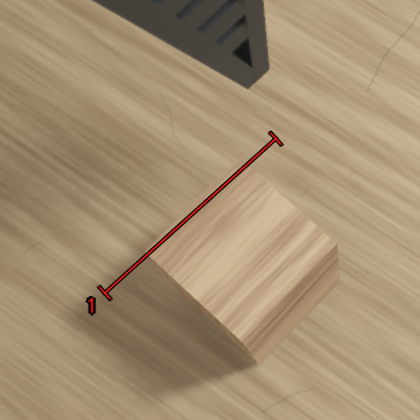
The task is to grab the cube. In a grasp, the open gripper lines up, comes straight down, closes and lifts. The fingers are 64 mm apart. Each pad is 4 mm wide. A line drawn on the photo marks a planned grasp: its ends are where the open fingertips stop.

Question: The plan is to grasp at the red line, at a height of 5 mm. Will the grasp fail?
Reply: Yes
